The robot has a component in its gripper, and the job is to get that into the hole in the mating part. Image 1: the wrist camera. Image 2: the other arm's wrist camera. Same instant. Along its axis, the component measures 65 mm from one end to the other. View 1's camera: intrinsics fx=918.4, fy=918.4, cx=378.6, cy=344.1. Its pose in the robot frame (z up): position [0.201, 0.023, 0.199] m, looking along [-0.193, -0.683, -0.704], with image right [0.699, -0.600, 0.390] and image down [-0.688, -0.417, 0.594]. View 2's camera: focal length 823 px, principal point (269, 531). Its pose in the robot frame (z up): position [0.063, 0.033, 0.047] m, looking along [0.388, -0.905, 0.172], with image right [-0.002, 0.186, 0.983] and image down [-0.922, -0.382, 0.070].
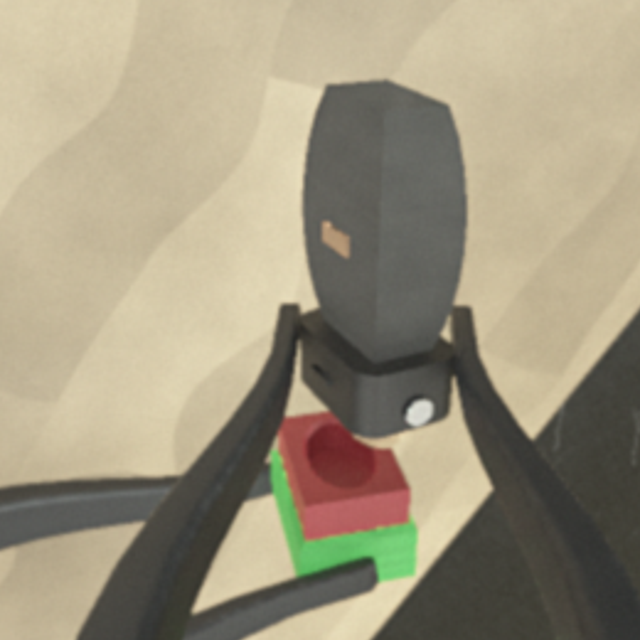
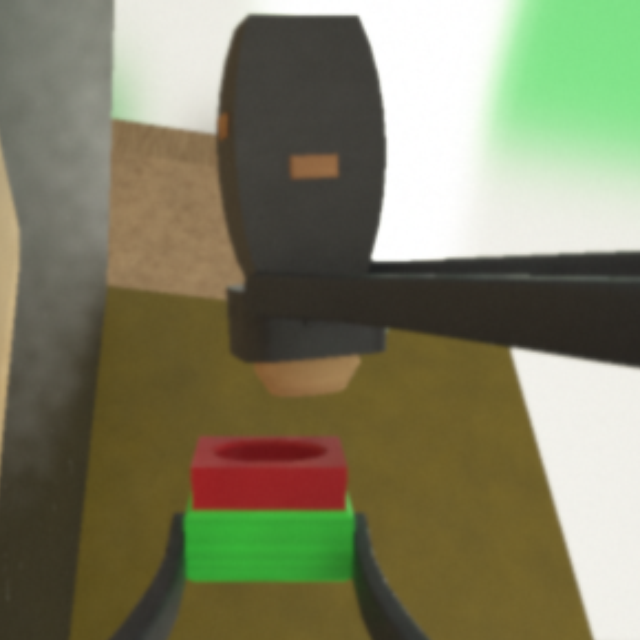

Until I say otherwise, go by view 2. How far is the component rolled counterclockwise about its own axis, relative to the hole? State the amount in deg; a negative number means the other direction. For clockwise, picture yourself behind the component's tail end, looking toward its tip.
+14

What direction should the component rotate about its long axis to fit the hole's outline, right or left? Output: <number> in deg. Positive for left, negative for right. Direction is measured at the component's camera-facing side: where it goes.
+14

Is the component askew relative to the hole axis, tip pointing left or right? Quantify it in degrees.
3 deg right

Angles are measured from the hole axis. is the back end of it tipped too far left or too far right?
left

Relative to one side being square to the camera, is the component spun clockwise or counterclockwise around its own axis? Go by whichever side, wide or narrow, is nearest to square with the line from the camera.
Counterclockwise

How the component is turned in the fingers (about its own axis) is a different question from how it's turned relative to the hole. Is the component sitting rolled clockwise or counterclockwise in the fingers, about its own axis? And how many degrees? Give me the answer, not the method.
30 deg counterclockwise

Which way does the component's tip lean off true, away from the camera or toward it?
Toward

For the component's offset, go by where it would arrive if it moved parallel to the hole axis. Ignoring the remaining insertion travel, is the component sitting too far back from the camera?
Yes.
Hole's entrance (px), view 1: (340, 451)
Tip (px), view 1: (371, 427)
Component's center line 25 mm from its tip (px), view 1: (376, 312)
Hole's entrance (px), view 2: (269, 450)
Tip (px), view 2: (308, 390)
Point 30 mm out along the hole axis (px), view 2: (269, 297)
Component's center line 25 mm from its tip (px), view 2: (303, 260)
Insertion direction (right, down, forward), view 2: [0.00, 0.92, 0.38]
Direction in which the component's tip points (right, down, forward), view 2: [0.05, 0.93, 0.35]
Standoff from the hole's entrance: 11 mm
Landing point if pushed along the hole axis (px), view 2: (307, 444)
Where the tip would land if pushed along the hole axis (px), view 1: (371, 471)

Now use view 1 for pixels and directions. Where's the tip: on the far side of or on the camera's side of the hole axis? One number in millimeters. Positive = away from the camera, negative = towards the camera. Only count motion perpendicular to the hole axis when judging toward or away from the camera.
-7

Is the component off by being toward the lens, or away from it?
Toward the lens, 7 mm.

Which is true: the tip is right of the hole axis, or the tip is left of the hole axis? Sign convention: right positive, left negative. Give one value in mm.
+6

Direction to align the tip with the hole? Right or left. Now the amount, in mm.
6 mm left
